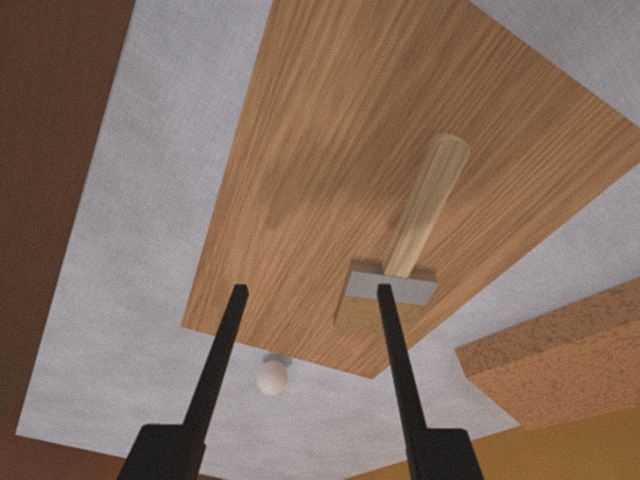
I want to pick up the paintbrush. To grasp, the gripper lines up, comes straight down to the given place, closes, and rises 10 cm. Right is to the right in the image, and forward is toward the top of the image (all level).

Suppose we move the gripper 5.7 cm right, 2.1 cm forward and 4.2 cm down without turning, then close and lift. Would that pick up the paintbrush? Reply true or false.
true

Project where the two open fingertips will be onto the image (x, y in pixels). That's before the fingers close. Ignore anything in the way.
(344, 220) and (459, 218)

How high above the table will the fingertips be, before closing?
0.7 cm
